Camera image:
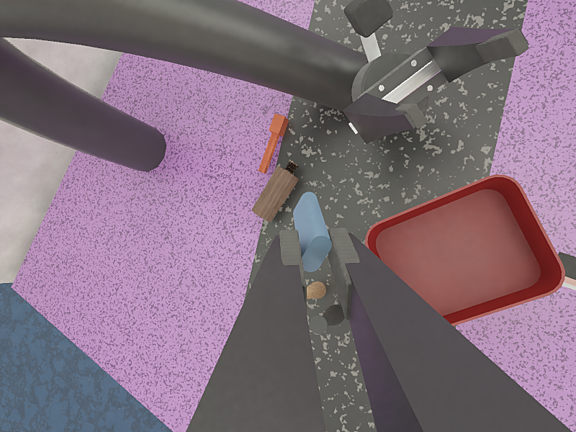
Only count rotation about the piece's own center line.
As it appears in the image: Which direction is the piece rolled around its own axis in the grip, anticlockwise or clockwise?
Clockwise
